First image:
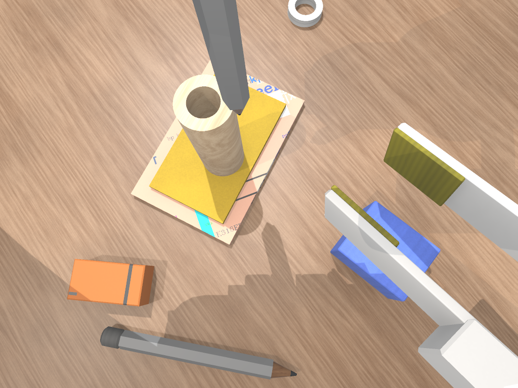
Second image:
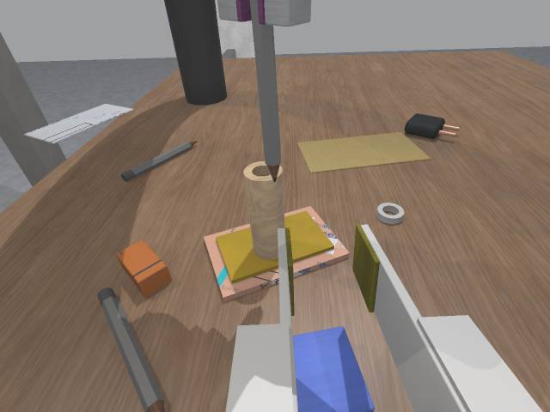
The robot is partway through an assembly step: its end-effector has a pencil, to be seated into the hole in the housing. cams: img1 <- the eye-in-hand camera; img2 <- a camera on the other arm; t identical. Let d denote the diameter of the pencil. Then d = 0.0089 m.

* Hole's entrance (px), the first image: (203, 102)
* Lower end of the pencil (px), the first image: (239, 114)
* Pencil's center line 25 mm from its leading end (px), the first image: (231, 77)
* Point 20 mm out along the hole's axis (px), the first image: (192, 72)
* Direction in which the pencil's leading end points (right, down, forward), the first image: [0.04, 0.21, 0.98]
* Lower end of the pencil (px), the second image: (274, 181)
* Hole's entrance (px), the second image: (263, 170)
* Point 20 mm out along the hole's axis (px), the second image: (260, 137)
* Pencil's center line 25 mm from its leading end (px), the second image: (271, 138)
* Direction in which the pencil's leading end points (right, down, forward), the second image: [0.05, 0.80, 0.60]
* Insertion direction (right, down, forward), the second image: [0.04, 0.79, 0.61]
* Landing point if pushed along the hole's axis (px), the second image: (274, 182)
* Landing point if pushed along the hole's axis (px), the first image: (239, 114)

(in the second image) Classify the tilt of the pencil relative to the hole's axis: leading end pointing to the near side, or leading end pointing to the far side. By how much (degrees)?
Near side, 1 degree

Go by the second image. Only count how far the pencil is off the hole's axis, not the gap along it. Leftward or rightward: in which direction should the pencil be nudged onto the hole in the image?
Leftward

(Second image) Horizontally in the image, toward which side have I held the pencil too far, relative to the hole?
The right.

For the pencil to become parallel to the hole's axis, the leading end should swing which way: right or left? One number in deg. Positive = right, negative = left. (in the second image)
-1

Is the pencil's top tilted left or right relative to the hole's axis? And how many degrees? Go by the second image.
Left, 1 degree

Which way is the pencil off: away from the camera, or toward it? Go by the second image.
toward
